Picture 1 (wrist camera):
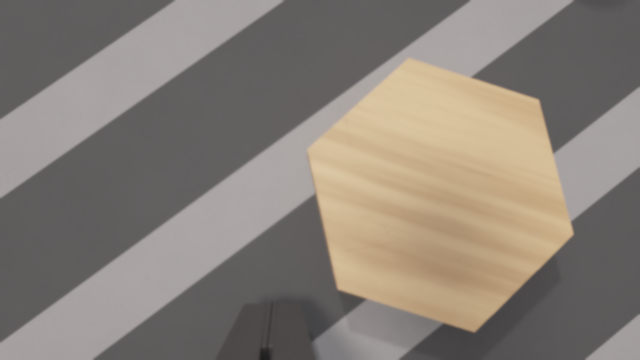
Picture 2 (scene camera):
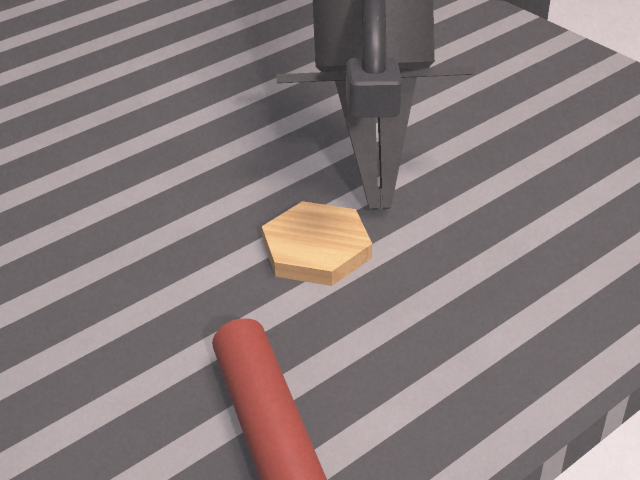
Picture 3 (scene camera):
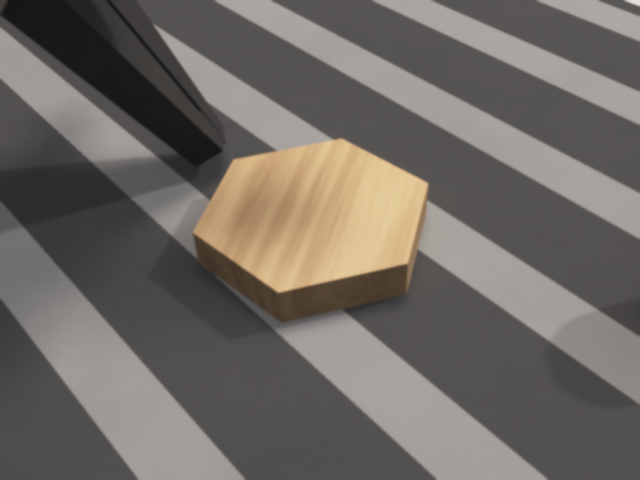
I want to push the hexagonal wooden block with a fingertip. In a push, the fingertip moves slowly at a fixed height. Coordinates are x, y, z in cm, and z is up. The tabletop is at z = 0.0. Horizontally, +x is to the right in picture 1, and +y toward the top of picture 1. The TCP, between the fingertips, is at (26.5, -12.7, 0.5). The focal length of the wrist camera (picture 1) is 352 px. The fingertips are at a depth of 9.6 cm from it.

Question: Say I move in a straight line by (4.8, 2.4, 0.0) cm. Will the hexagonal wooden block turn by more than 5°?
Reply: Yes

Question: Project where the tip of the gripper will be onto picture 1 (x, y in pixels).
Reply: (443, 225)

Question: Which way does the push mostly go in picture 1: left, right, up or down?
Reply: right

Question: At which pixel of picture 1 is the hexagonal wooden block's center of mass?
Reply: (432, 192)

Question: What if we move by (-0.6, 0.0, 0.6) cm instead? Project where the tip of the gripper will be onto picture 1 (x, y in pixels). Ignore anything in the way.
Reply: (247, 323)
